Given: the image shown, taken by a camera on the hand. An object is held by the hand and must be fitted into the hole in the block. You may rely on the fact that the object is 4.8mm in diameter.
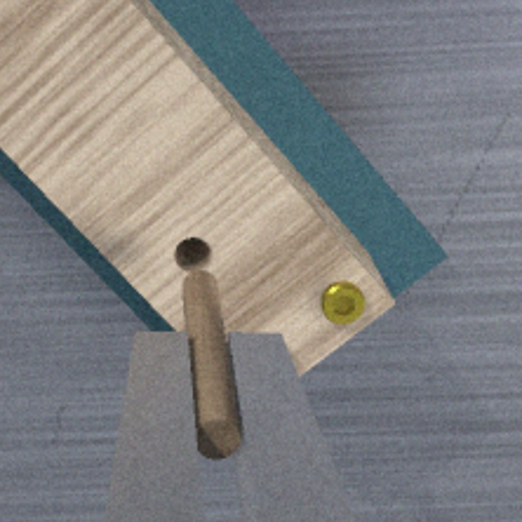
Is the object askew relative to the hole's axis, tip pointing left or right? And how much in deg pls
0 degrees
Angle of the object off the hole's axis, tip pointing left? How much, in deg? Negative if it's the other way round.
0
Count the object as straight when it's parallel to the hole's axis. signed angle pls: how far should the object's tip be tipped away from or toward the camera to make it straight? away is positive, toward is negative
+3°
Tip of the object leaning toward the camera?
Yes
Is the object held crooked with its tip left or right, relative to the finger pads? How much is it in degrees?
0 degrees
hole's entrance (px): [192, 255]
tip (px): [199, 286]
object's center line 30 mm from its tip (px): [213, 403]
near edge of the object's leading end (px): [198, 270]
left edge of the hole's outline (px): [174, 257]
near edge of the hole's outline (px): [191, 238]
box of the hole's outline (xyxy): [174, 238, 211, 272]
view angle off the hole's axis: 20 degrees
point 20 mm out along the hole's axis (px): [197, 309]
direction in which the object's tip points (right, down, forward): [0.01, -0.41, 0.91]
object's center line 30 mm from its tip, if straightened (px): [209, 389]
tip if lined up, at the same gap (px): [195, 285]
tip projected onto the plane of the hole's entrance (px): [196, 256]
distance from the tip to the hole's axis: 0.6 mm
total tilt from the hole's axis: 3 degrees
